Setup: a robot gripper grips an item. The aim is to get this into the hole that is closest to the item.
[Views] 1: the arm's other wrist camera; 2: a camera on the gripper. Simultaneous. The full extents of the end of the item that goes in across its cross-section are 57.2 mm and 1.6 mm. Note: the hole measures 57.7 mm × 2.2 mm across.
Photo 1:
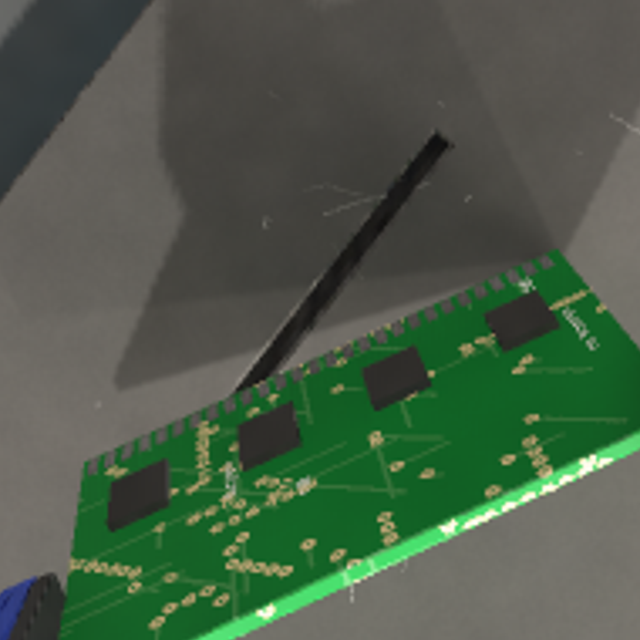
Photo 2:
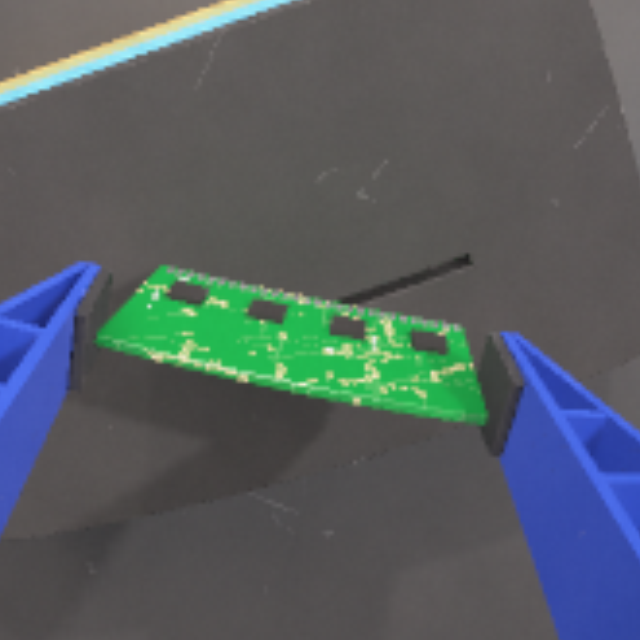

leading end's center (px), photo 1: (326, 359)
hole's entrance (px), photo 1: (287, 338)
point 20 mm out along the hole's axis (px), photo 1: (275, 409)
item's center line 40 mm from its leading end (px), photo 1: (376, 554)
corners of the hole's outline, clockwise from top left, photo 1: (433, 135), (448, 147), (145, 536), (130, 525)
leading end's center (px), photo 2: (310, 301)
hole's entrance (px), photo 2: (326, 310)
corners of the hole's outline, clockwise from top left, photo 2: (185, 348), (466, 256), (469, 266), (189, 358)
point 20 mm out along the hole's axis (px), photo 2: (330, 358)
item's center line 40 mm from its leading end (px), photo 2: (289, 383)
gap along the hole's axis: 3.3 mm
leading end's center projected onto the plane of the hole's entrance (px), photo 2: (310, 294)
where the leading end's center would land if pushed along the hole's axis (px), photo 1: (327, 348)
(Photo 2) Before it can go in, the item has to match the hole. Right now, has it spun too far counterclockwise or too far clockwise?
clockwise
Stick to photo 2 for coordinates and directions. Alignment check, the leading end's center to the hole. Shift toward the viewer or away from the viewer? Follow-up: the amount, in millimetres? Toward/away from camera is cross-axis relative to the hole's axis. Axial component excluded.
away, 3.7 mm
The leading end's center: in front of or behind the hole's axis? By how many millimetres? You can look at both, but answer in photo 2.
in front, 3.7 mm
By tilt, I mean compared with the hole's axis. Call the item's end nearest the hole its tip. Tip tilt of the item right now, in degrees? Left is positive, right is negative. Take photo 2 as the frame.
-5°
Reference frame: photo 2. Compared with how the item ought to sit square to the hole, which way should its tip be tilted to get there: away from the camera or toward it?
Toward it
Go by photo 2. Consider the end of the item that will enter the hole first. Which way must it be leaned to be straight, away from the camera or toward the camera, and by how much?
Toward the camera, 7°
